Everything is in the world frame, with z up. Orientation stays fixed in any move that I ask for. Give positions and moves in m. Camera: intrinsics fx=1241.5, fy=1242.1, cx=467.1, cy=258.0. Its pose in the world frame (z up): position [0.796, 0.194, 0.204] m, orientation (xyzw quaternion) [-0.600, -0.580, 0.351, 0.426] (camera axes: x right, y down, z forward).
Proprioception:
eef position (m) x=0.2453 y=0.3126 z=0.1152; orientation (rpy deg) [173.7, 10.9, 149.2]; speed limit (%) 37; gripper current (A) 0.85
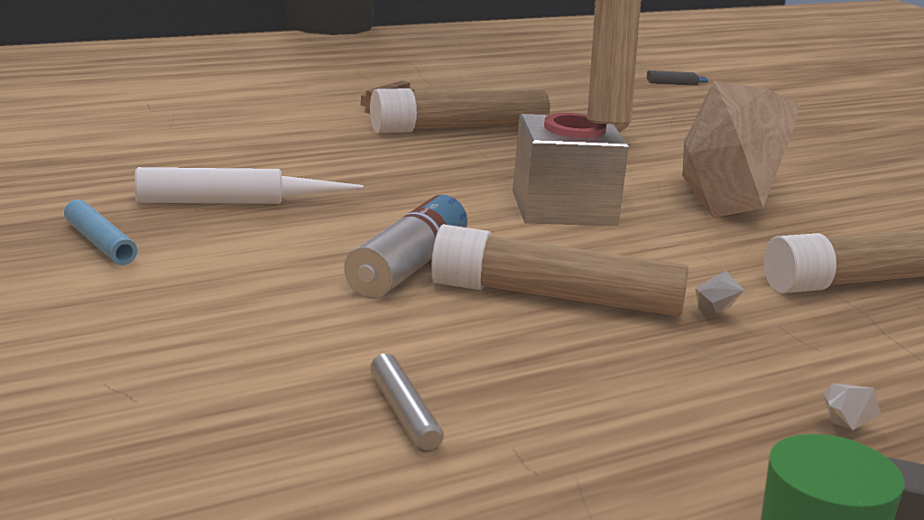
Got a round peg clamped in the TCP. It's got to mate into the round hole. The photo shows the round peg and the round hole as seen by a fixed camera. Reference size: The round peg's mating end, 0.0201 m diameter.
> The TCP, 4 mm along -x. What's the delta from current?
x=-0.0040 y=0.0000 z=0.0000
